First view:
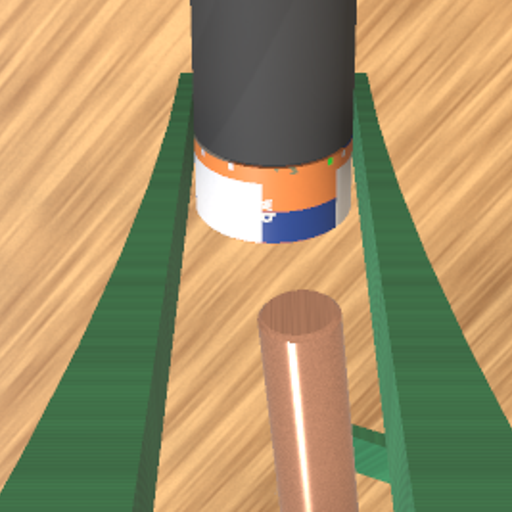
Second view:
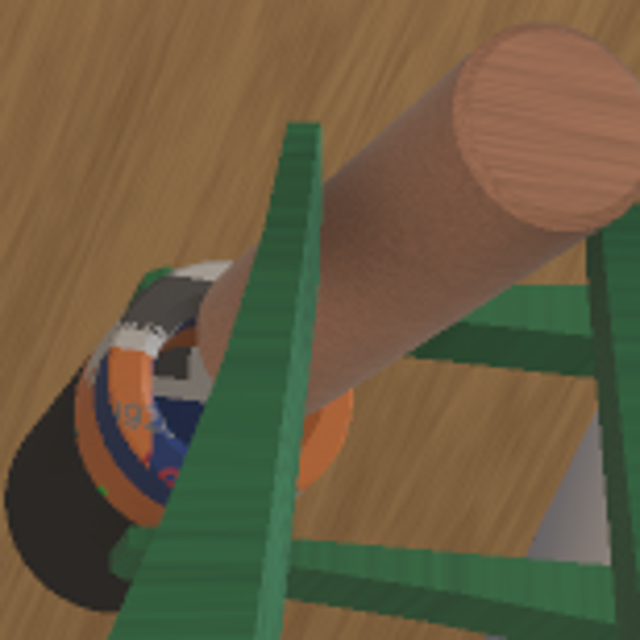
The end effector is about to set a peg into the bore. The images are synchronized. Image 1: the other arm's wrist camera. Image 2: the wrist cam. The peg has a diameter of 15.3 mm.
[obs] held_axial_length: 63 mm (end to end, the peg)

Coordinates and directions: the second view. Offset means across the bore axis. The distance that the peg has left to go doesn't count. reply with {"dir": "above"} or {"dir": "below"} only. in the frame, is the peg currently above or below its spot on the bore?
{"dir": "below"}
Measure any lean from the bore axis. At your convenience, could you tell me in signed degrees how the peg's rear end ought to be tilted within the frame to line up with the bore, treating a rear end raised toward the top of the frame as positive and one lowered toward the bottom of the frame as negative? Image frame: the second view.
+5°
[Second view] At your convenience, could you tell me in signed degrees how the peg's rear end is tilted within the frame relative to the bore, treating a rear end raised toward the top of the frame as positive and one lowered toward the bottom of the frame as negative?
-5°
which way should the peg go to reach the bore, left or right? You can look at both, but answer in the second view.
right
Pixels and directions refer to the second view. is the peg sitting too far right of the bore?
no
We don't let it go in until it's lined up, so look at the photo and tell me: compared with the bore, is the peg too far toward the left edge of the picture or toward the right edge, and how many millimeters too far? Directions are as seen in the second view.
Toward the left edge, 3.7 mm
